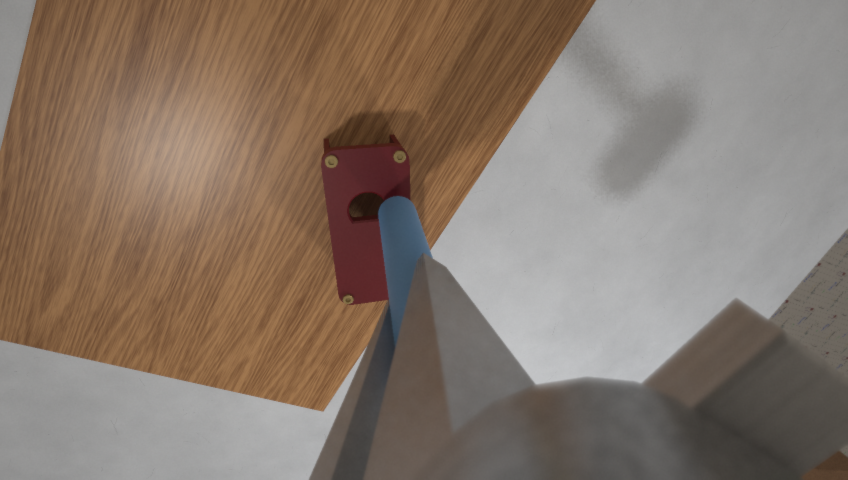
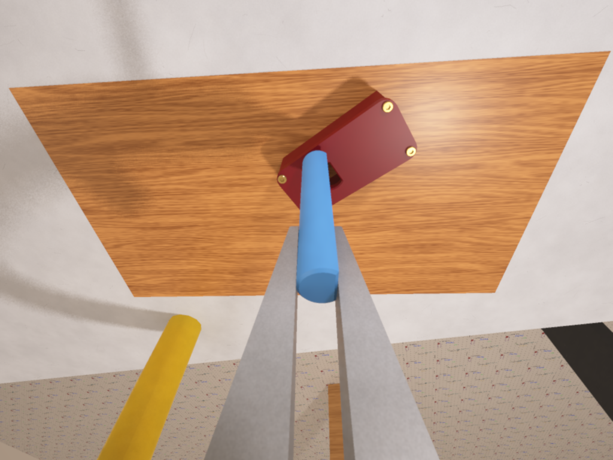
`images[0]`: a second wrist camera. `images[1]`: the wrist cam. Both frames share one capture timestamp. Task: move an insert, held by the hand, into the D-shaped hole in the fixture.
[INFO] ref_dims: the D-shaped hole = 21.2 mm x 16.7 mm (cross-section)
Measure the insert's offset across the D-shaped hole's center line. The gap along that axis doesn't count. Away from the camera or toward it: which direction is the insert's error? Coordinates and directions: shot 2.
Toward the camera.

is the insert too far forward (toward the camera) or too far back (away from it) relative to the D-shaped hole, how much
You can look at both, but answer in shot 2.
too far forward, 13.0 mm

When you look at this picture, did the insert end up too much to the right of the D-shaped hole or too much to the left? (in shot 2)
left

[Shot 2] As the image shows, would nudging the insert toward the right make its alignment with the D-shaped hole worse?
No

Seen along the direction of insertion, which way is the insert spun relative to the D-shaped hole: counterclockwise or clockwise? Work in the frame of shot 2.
It's spun clockwise.

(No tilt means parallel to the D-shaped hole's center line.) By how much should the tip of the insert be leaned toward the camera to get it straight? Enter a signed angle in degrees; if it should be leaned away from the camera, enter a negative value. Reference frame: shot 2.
-4°

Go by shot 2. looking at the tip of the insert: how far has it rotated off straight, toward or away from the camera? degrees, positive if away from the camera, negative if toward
-4°

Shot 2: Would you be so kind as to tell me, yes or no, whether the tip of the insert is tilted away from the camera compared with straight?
No
